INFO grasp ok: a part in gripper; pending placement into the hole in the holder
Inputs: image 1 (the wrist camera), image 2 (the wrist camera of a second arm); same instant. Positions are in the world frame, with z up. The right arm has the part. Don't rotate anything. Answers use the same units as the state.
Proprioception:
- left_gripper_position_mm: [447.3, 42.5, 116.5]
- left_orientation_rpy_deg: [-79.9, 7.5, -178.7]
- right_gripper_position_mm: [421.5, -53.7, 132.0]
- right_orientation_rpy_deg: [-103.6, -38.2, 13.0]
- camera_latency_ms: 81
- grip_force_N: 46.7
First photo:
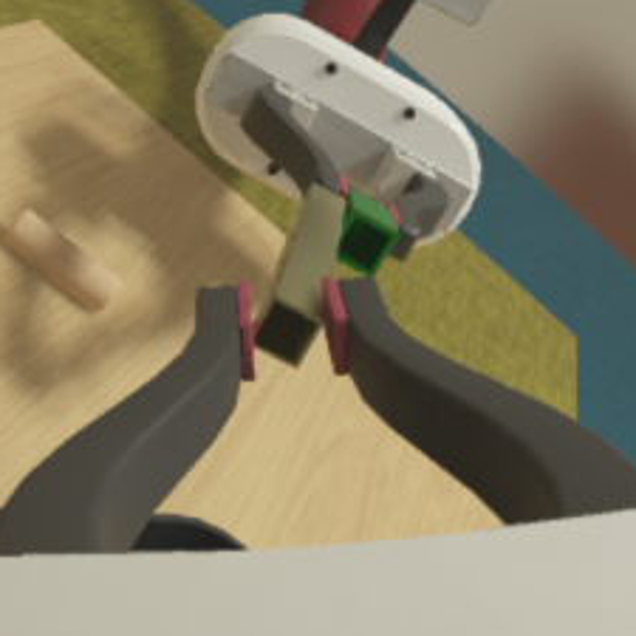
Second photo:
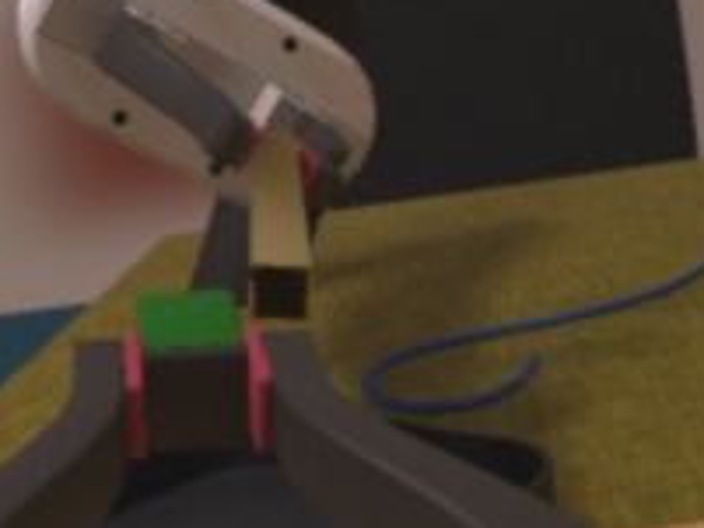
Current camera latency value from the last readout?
81 ms
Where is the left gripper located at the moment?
[447.3, 42.5, 116.5]
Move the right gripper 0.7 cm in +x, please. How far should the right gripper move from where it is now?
[7.0, 0.0, 0.0]
